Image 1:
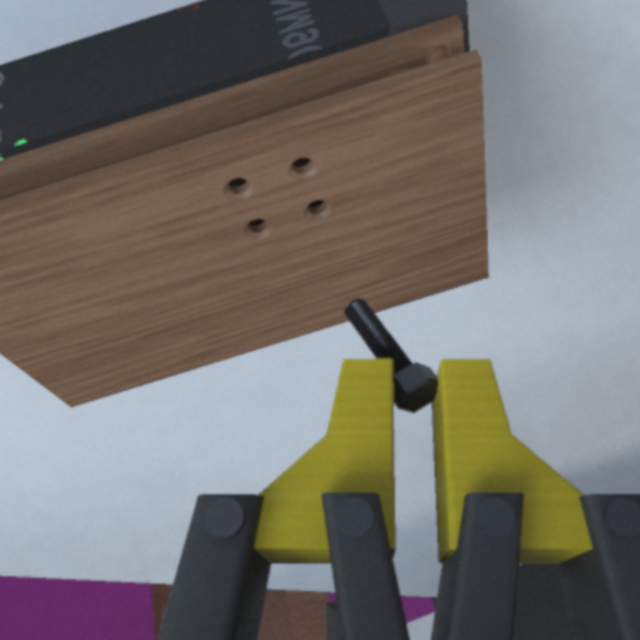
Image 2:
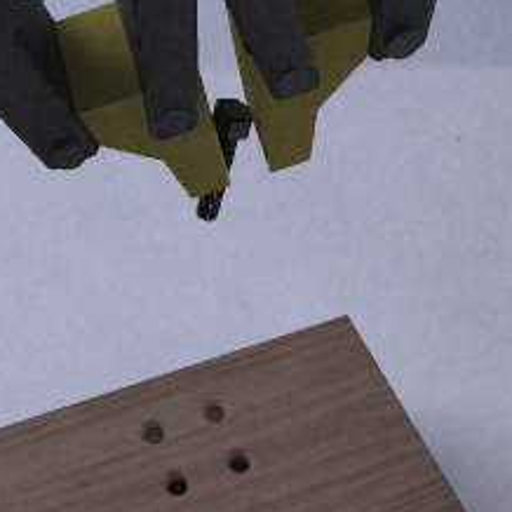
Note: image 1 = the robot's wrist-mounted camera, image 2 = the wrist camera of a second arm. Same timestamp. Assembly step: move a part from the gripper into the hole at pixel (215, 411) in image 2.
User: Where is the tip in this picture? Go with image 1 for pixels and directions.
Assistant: [354, 307]

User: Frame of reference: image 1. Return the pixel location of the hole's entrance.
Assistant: [303, 168]

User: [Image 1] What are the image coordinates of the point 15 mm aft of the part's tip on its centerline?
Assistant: [403, 373]

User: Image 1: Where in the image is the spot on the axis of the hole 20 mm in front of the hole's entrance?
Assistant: [324, 242]

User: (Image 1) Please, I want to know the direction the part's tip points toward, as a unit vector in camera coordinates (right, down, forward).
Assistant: [-0.48, -0.65, 0.59]

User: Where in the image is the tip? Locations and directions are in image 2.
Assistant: [206, 215]

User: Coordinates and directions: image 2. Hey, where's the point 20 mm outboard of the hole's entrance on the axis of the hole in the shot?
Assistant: [217, 356]

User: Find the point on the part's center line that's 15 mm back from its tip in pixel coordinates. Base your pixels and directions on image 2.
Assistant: [227, 136]

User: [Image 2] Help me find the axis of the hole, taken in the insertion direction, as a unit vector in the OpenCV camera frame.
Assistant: [-0.06, 0.46, 0.89]

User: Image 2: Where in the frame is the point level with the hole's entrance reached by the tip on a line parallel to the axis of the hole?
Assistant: [203, 364]

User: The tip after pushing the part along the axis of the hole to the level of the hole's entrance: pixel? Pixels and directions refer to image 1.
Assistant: [299, 119]

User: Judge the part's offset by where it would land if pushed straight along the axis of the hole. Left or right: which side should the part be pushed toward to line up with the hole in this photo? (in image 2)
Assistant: right

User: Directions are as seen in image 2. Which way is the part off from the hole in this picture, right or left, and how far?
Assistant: Left, 3 mm

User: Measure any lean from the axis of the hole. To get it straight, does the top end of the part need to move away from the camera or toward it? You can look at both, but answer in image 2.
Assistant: Toward

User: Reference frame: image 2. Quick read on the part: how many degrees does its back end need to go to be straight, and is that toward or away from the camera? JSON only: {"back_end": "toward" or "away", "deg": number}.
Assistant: {"back_end": "toward", "deg": 11.9}

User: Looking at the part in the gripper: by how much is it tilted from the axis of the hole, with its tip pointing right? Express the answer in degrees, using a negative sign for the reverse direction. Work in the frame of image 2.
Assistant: -11.9

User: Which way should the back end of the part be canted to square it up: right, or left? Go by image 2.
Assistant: It should be canted left.

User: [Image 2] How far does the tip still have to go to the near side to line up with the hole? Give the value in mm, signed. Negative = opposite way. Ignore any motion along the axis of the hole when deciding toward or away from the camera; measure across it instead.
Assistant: 12

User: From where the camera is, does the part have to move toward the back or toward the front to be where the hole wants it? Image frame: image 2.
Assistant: front
